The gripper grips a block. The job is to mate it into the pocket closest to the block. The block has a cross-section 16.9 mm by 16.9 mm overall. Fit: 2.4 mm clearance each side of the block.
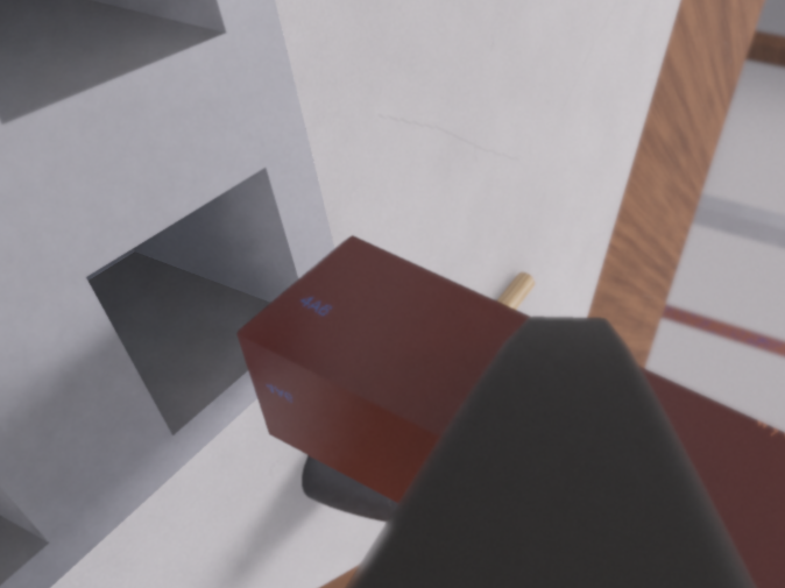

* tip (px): (304, 332)
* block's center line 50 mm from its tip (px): (731, 543)
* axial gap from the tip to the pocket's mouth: 8.5 mm
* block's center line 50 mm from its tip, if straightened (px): (750, 503)
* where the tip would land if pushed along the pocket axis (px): (244, 309)
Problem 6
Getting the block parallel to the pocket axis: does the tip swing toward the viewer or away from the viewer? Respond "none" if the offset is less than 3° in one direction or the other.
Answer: away
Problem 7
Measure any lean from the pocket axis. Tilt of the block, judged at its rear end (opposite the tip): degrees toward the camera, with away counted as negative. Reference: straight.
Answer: -7°
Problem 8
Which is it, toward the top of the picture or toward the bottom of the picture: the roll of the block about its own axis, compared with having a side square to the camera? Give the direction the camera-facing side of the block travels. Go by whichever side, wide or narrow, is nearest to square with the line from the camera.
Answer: up
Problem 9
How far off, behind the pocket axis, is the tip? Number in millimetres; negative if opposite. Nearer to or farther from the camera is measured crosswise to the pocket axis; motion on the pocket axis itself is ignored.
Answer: 3.9
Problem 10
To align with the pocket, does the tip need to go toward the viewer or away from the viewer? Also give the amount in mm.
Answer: toward, 3.9 mm
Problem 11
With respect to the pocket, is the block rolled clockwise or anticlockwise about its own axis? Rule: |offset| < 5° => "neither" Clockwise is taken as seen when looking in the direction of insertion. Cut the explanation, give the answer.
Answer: neither
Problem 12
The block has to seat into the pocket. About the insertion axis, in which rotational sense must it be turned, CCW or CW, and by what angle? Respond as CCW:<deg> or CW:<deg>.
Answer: CW:3
